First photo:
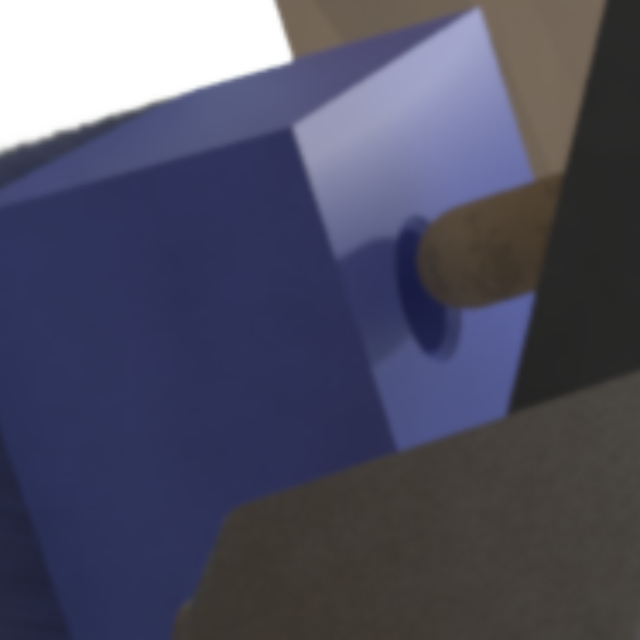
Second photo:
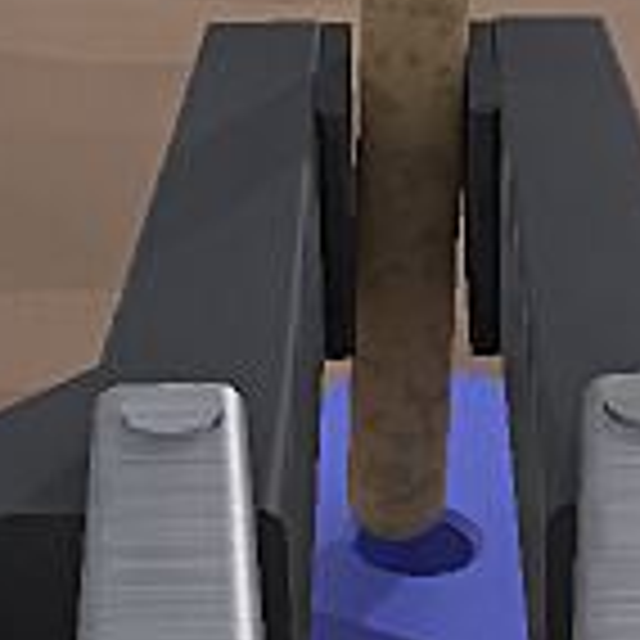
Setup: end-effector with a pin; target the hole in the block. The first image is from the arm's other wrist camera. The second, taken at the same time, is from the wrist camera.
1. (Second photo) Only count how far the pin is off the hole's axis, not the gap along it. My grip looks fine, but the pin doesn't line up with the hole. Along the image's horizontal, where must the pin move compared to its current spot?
To the right of it.
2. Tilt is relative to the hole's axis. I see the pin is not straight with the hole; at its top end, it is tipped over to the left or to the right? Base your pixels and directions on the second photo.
It is tipped to the left.
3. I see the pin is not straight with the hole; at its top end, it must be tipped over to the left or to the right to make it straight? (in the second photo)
It must be tipped to the right.
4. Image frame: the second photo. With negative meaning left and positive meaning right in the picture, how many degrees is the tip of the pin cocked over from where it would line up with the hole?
2°
